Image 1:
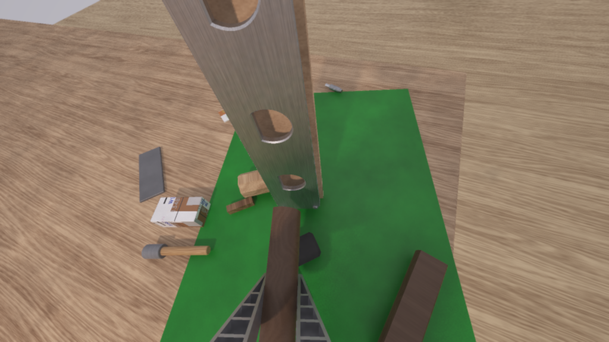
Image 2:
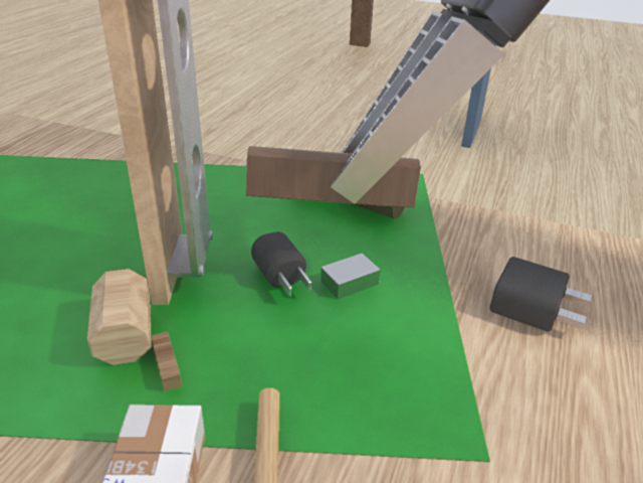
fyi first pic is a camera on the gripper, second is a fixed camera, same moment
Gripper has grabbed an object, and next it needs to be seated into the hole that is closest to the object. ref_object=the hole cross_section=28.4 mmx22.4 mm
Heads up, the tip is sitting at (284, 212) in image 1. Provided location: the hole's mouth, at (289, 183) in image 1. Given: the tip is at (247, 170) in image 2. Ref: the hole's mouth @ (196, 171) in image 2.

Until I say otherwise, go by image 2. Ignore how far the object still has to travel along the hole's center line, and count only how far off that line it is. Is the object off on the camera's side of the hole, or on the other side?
the camera's side
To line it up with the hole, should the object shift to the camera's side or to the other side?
the other side
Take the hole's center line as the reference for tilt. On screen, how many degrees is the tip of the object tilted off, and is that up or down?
3°, up
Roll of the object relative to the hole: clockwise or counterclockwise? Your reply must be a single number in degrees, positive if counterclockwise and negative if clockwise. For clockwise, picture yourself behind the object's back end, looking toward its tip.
-9
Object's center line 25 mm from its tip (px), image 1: (281, 243)
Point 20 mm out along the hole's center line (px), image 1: (288, 203)
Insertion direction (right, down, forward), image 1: [0.03, -0.84, 0.54]
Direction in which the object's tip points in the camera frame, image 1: [0.03, -0.87, 0.49]
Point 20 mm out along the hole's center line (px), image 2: (232, 172)
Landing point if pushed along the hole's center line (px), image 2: (195, 170)
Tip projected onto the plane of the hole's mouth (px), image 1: (286, 182)
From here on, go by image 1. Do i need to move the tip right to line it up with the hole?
Yes
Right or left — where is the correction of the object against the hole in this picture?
Right
